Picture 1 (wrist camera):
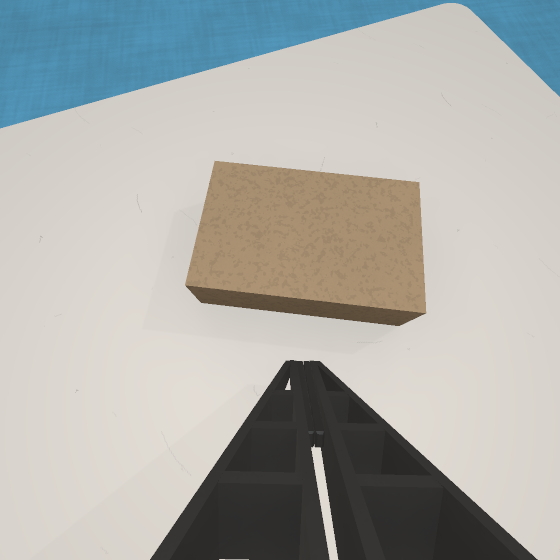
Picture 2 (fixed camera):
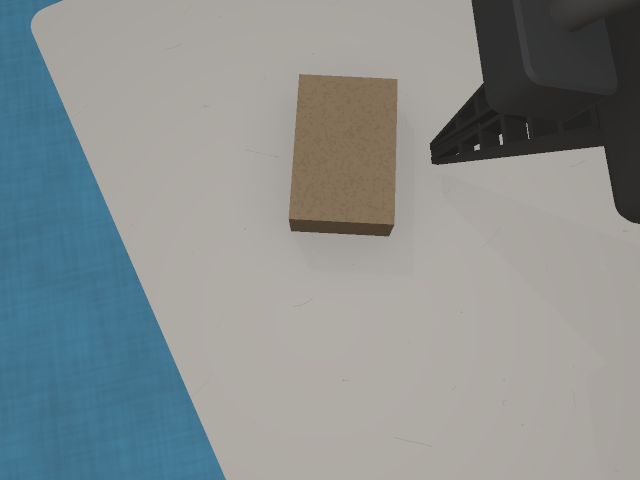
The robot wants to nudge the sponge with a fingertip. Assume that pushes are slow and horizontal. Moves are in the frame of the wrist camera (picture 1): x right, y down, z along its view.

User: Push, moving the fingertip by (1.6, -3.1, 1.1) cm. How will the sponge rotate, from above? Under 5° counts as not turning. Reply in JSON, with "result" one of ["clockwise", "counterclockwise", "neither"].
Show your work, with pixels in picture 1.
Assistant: The push goes from (302, 366) to (339, 283).
In picture 1, it goes mostly up.
The center of mass is at (307, 244). Projected to the push's height, it's at (308, 240).
The push's line passes right of the center of mass.
Pushing up, right of the center of mass, turns it counterclockwise.
Answer: {"result": "counterclockwise"}
